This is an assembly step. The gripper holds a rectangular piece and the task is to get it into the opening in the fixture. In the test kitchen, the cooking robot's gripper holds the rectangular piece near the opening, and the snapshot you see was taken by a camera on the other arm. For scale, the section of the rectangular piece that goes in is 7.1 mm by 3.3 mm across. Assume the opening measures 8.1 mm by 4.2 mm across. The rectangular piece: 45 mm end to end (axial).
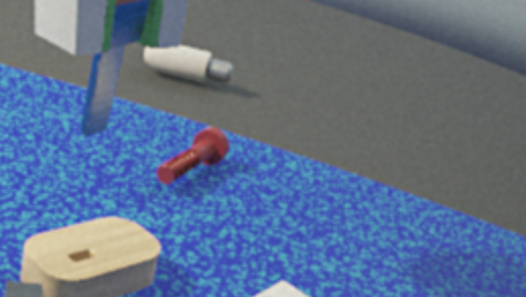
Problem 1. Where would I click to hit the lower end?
[93, 129]

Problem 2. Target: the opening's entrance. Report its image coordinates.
[82, 255]

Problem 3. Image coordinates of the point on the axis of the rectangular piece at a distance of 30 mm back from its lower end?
[111, 39]

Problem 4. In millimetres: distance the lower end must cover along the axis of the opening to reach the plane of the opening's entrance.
38 mm

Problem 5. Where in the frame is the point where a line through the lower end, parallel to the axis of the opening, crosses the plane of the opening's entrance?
[76, 250]

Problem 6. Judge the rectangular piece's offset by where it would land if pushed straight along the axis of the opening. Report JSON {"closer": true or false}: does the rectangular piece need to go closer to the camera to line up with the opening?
{"closer": true}

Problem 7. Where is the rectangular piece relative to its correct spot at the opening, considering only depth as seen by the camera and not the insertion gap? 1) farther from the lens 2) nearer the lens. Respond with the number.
1

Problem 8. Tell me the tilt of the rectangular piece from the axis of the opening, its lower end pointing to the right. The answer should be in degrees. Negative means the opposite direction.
-3

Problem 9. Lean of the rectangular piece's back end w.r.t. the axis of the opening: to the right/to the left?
right

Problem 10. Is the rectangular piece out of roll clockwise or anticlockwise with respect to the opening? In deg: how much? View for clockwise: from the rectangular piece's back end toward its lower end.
Unclear from this view: somewhere between 29 degrees clockwise and 7 degrees anticlockwise. I'd look again from closer, or from another side.

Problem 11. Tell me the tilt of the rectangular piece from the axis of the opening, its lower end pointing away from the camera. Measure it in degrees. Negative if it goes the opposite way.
20

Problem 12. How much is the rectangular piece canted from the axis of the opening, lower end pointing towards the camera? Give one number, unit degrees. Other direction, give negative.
-20
